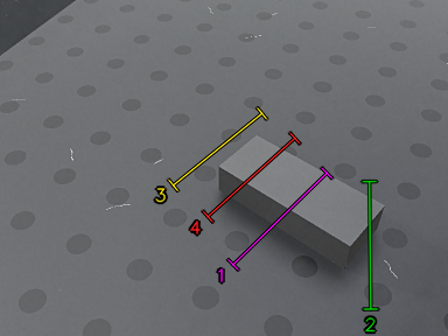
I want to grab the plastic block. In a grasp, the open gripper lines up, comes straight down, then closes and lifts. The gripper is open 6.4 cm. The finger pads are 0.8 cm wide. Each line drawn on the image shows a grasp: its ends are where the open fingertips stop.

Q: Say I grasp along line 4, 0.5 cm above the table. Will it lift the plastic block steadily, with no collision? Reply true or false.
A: true
